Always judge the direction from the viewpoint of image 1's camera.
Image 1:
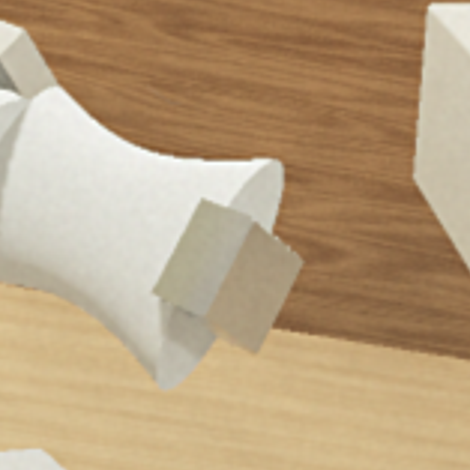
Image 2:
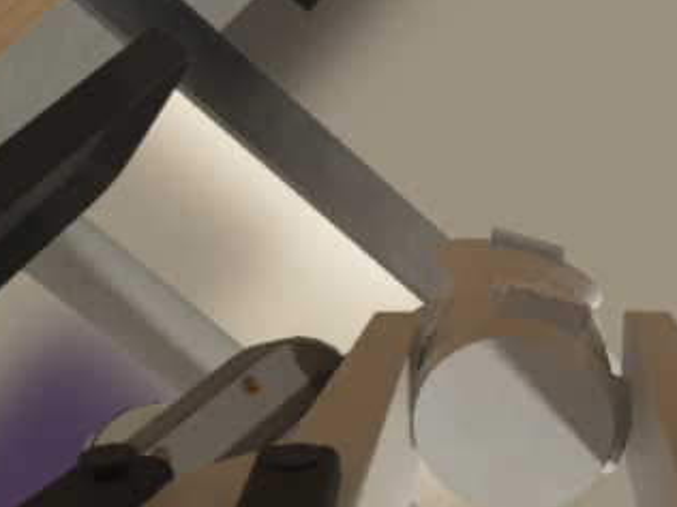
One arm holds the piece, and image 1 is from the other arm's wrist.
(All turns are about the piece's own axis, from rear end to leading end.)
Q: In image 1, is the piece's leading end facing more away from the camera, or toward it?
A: toward
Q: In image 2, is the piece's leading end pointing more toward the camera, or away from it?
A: away
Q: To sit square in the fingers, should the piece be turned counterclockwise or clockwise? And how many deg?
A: clockwise, 16.5°
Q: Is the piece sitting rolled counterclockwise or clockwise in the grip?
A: counterclockwise
